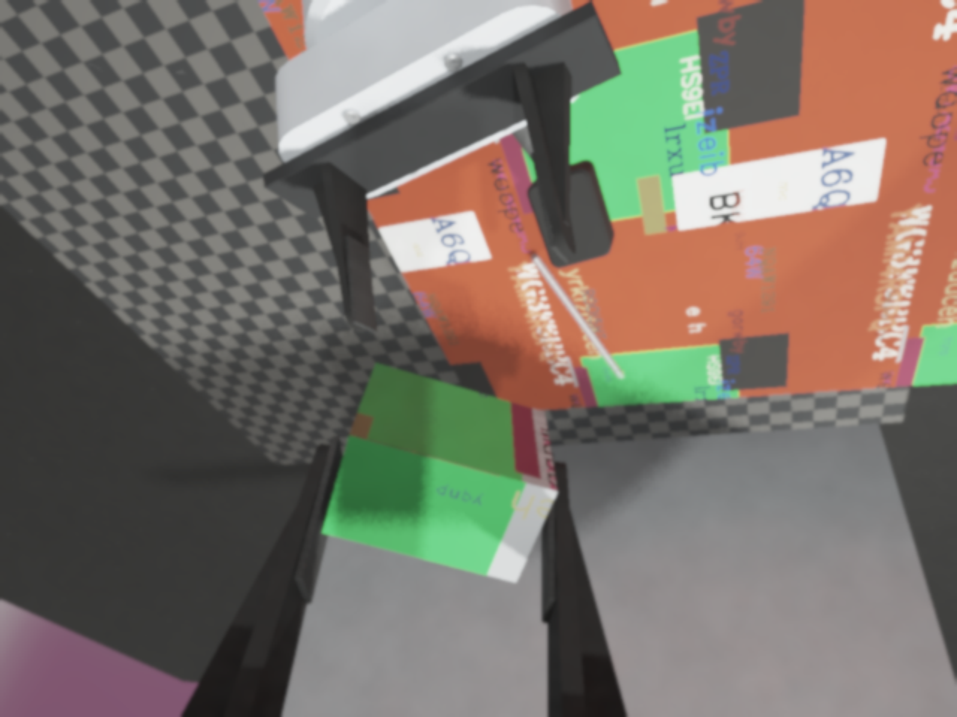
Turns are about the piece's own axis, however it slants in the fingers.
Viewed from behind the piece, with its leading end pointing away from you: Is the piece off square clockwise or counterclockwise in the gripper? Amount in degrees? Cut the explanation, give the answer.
Clockwise, 14°
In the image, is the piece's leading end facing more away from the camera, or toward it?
Away
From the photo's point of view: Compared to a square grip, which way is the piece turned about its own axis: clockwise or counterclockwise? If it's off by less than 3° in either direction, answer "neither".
Clockwise
